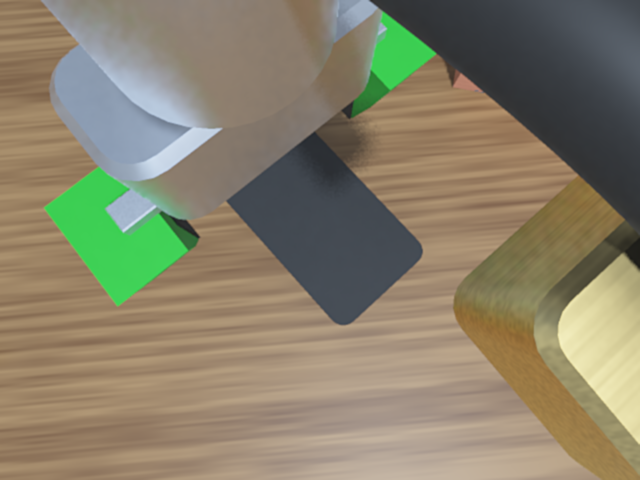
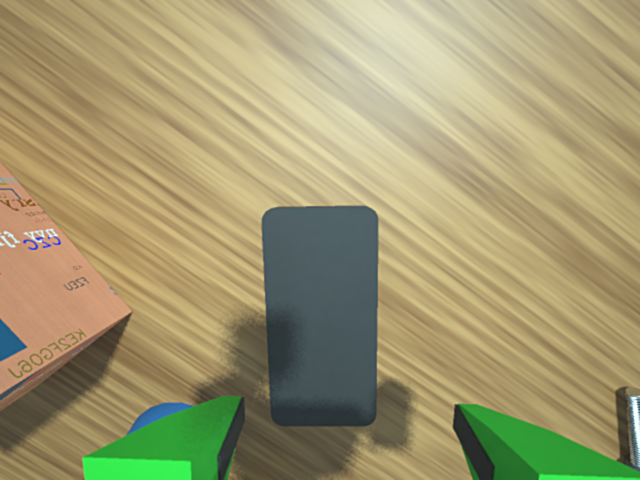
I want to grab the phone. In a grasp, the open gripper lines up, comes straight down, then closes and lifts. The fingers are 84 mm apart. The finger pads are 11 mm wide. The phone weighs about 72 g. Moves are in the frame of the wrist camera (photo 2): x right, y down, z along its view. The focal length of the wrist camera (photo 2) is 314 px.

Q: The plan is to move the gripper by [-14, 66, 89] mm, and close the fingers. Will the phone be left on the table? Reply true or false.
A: true

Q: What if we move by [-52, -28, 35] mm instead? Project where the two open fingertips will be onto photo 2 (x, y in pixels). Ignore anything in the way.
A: [161, 317] and [322, 322]

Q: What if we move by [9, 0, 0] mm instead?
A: [266, 408] and [475, 415]

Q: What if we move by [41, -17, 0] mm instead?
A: [346, 367] and [556, 373]
